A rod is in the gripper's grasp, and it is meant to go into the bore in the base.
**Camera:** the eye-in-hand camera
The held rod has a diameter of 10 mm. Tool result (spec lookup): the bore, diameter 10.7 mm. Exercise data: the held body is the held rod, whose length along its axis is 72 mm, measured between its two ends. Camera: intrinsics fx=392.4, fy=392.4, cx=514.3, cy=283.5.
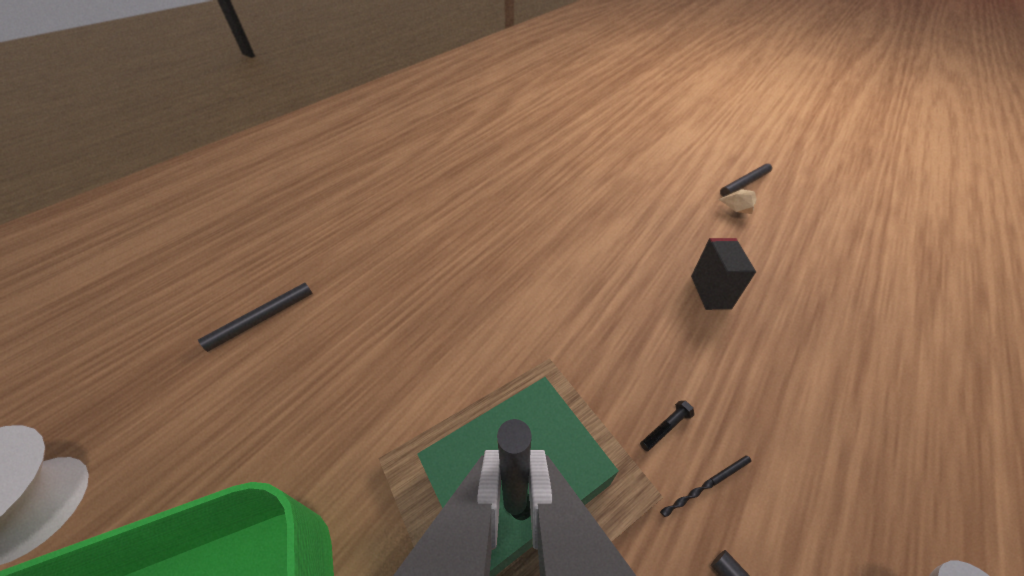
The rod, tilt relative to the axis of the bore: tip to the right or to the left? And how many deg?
0°
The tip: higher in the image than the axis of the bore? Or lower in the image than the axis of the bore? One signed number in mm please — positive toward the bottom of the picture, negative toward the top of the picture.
-0.4
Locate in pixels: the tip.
(515, 501)
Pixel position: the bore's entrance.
(521, 506)
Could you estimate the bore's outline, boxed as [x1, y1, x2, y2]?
[509, 492, 533, 520]
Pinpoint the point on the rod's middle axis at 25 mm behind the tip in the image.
(514, 484)
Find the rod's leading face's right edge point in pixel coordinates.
(526, 501)
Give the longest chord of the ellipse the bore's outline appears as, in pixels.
27
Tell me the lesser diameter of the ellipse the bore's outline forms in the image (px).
24
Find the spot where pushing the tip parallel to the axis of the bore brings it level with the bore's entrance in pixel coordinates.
(515, 505)
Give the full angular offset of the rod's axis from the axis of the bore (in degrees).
0
